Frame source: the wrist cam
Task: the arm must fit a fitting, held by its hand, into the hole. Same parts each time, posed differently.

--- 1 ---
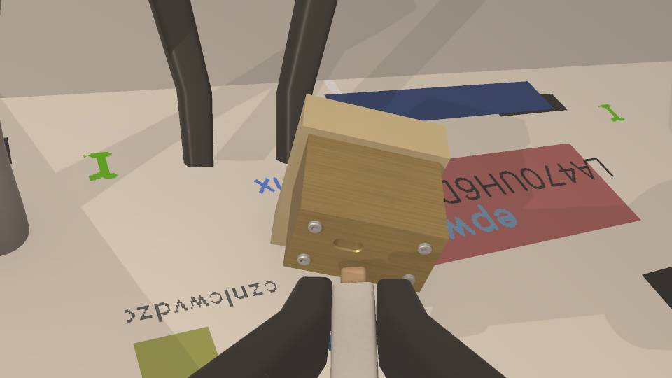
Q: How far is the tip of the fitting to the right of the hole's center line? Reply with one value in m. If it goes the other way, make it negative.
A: +0.002
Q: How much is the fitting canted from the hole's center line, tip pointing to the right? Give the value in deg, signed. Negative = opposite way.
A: -2
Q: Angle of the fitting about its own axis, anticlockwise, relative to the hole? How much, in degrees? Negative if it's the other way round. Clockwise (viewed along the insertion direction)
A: +19
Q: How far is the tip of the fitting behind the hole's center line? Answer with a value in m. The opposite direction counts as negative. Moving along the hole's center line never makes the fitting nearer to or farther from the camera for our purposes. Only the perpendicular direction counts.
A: 0.000

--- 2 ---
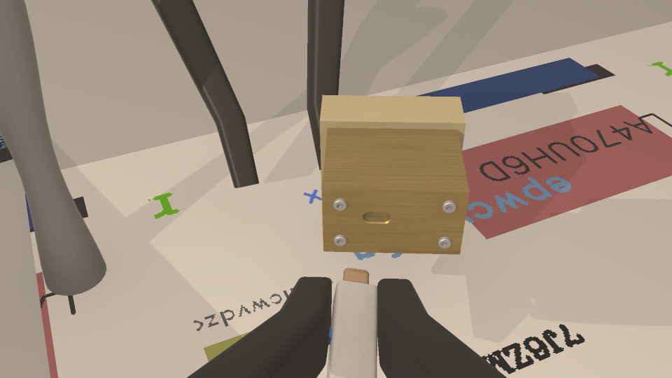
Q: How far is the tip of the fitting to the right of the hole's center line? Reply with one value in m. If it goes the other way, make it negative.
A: -0.006
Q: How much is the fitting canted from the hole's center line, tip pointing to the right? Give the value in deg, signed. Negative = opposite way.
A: +1
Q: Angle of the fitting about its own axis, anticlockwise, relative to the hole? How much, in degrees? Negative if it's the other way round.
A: -9
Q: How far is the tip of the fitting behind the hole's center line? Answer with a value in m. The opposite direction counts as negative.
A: +0.001

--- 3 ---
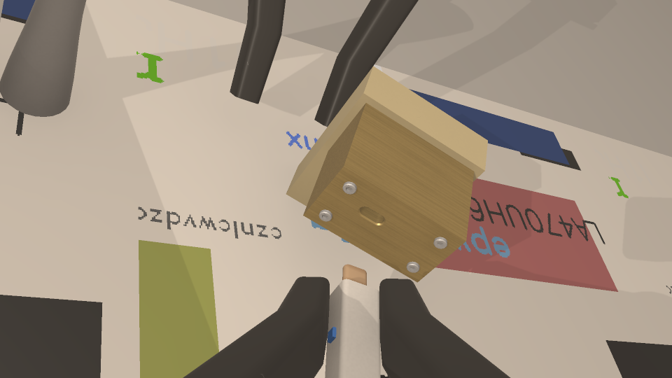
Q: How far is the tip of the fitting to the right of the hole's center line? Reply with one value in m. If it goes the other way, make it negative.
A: -0.001
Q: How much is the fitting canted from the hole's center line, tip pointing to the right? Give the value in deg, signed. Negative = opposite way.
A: -11
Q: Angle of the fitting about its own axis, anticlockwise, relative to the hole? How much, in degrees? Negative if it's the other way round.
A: +3
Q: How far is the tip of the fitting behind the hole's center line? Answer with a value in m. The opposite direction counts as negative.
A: +0.002

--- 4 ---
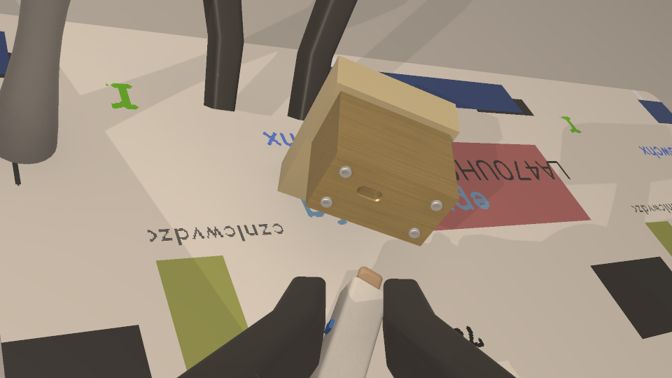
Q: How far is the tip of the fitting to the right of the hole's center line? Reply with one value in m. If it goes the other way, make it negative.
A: 0.000
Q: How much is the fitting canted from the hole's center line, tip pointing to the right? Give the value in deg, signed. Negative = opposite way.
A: +13
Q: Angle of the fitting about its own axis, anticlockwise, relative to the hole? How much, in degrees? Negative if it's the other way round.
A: -2
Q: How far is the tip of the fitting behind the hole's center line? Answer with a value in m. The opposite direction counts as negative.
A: -0.003

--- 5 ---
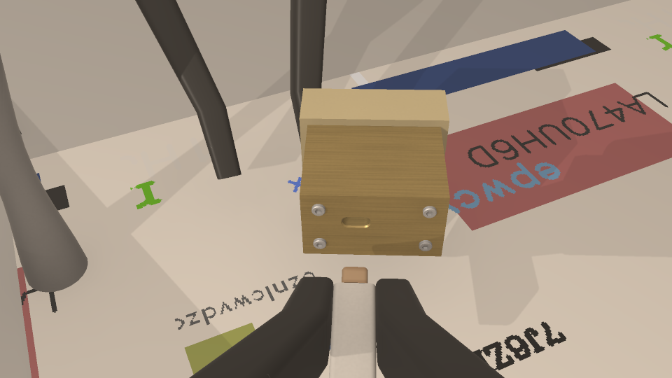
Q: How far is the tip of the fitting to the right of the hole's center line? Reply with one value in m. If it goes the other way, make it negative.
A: 0.000
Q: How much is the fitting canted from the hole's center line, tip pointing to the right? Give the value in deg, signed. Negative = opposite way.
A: 0
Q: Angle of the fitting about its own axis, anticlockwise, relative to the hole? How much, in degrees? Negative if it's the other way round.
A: 0
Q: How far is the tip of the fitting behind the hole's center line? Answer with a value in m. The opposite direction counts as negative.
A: 0.000

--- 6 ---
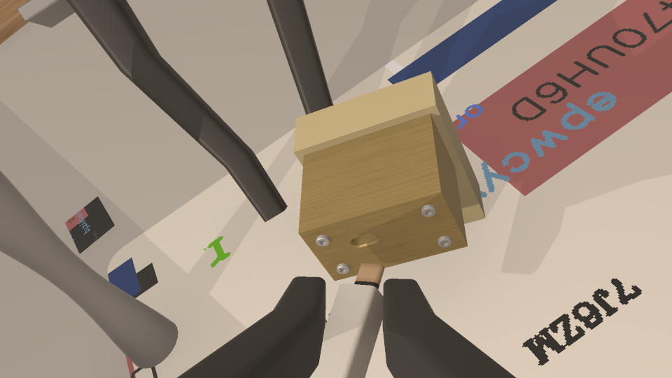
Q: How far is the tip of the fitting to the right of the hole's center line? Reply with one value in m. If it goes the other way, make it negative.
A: +0.002
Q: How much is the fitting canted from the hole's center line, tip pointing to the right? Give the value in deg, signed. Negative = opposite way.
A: +18
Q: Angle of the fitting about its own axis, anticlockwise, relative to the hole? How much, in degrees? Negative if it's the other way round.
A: 0
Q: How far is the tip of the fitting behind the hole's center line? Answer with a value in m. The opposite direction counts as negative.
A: -0.005

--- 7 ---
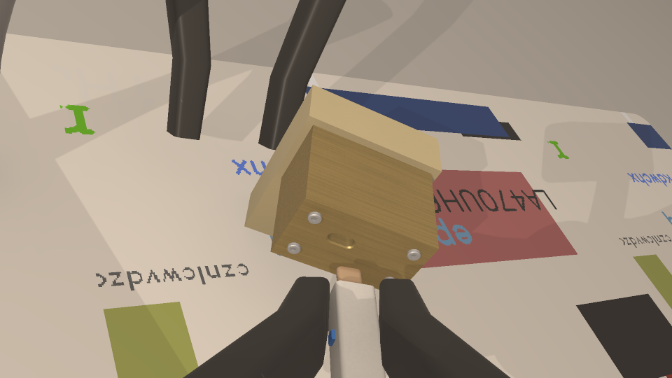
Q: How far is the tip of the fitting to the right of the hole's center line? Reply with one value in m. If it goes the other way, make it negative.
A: +0.002
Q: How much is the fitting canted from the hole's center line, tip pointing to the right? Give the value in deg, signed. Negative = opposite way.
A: -5
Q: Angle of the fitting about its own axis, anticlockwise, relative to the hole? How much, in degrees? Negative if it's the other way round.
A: +9
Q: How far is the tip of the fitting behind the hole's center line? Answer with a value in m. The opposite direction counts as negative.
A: -0.001
